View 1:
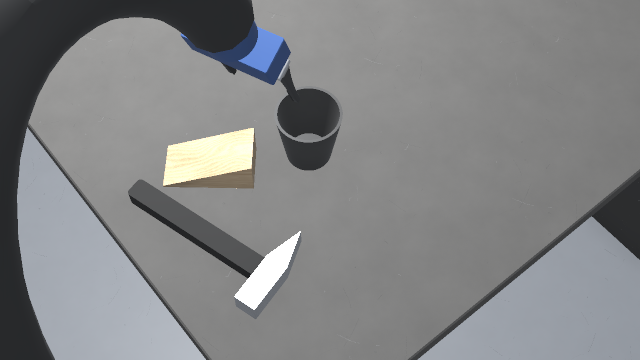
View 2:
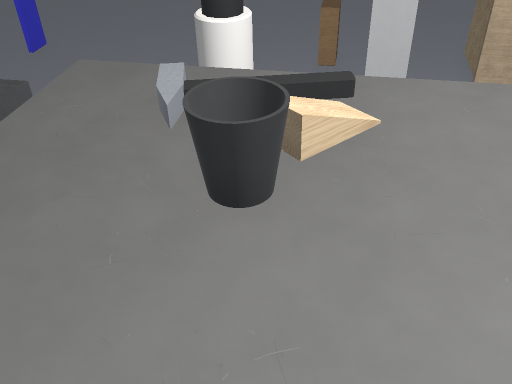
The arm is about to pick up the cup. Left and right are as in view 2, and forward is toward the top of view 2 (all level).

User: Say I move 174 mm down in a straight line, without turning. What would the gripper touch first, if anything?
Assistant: The cup
